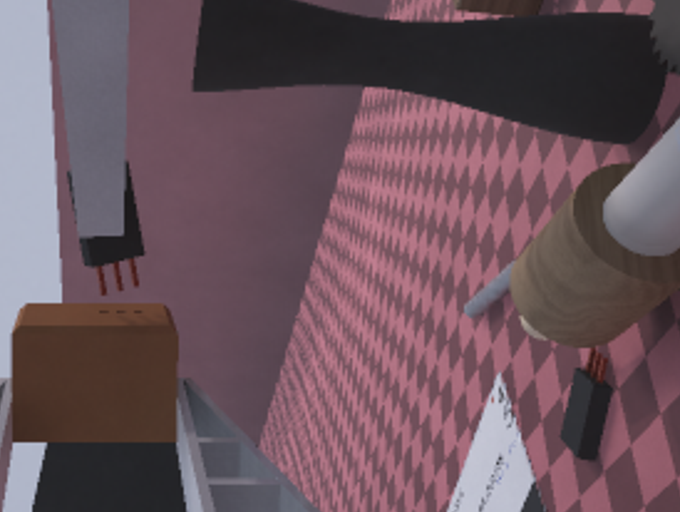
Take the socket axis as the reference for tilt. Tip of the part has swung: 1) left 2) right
2
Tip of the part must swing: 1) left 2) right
1
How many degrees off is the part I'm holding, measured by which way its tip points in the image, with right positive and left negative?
10.5°
